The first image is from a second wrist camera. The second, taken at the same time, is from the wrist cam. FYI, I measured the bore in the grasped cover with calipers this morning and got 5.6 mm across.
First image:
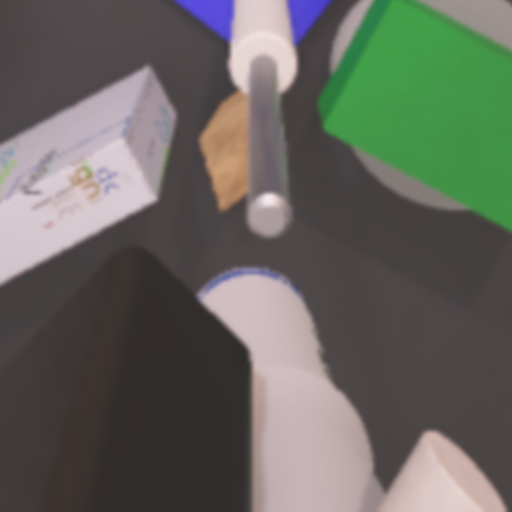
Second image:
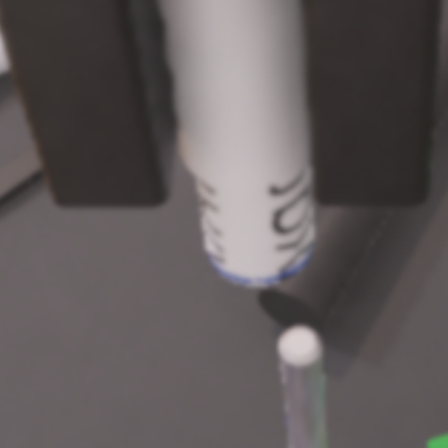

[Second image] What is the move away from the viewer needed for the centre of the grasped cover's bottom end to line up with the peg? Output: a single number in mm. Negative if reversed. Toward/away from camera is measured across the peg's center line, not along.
0
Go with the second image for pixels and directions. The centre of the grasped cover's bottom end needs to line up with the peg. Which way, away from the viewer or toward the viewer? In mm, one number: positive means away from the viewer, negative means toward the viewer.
0
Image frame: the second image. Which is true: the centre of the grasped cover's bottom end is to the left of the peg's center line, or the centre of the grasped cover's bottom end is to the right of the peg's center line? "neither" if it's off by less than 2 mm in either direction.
left
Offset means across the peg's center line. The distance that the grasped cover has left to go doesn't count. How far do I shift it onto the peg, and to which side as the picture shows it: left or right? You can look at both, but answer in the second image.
3 mm to the right
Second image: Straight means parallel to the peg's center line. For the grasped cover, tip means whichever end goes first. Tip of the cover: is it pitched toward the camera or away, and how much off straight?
Toward, 10°
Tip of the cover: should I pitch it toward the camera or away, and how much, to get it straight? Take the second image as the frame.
Away, 10°
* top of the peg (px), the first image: (269, 220)
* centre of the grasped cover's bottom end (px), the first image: (247, 338)
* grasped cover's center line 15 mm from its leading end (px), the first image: (268, 468)
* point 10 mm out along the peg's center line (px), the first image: (272, 276)
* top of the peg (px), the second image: (300, 342)
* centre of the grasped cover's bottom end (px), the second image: (261, 246)
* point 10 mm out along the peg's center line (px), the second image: (297, 301)
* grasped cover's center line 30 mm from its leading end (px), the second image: (237, 36)
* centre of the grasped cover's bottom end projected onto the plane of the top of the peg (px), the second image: (271, 342)
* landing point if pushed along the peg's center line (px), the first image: (248, 199)
